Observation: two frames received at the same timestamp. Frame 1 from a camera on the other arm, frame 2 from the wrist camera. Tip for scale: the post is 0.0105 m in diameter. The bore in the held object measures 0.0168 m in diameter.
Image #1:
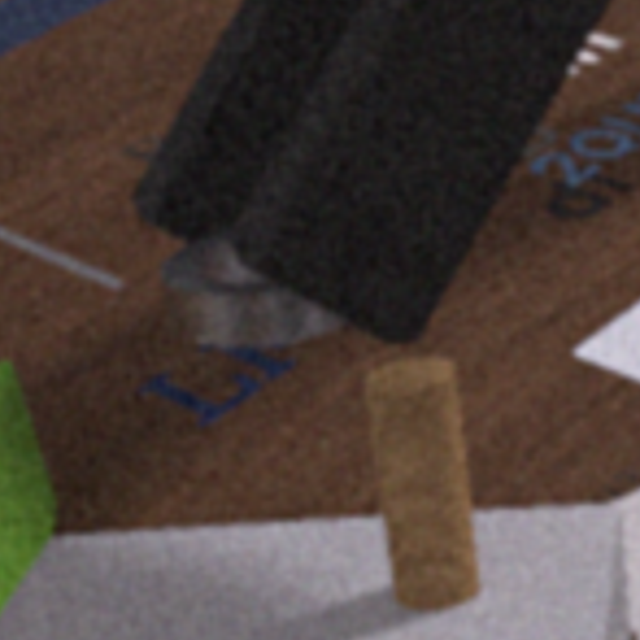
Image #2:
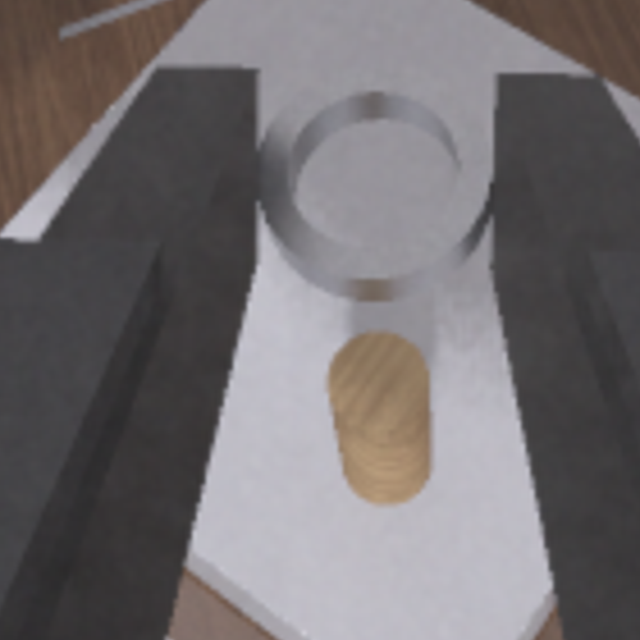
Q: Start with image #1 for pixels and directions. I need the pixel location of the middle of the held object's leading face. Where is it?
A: (272, 306)
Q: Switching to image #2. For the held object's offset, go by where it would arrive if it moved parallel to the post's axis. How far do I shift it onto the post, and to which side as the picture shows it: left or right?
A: 2 mm to the left
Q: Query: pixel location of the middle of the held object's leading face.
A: (378, 193)
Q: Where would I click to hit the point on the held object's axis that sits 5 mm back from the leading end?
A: (373, 171)
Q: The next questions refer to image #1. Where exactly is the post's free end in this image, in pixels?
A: (409, 374)
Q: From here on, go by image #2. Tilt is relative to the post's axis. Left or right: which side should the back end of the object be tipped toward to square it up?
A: Right
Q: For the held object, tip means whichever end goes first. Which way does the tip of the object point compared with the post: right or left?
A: Right
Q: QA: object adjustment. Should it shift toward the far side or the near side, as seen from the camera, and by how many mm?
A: Near side, 15 mm
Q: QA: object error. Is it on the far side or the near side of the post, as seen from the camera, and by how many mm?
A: Far side, 15 mm
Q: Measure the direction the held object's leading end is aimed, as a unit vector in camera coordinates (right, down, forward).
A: [0.10, 0.55, 0.83]
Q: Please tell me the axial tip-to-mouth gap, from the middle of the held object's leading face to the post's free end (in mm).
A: 12 mm
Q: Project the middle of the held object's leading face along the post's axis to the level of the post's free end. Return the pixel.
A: (382, 241)
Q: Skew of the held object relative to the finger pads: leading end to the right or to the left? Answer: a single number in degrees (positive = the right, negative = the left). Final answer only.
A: 6
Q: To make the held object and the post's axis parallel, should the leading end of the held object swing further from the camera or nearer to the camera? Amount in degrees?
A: Further, 1 deg
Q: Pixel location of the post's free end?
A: (378, 380)
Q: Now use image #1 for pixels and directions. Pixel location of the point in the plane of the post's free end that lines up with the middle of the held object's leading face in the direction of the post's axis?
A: (287, 408)
